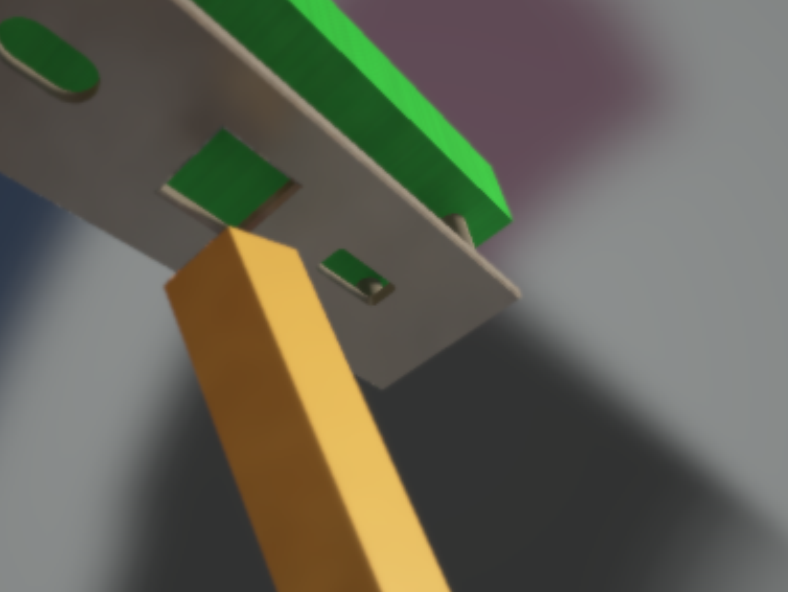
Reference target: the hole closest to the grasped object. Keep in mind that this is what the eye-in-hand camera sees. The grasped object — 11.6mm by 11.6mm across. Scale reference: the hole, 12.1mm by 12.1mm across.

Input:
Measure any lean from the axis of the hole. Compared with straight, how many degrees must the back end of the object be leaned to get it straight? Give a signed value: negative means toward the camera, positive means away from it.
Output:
-14°

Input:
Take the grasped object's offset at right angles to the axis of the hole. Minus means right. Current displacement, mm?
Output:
1 mm

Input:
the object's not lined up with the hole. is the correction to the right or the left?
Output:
to the right

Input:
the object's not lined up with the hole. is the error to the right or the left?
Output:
to the left

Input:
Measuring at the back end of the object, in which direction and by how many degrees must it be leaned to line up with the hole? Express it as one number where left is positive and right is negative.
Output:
+15°

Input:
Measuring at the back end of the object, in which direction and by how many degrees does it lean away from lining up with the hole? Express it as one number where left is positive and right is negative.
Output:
-15°

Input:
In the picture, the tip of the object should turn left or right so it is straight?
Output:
right

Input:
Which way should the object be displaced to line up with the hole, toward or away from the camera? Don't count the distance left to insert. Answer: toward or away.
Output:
toward

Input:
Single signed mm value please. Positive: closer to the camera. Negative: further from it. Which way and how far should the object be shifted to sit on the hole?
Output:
1
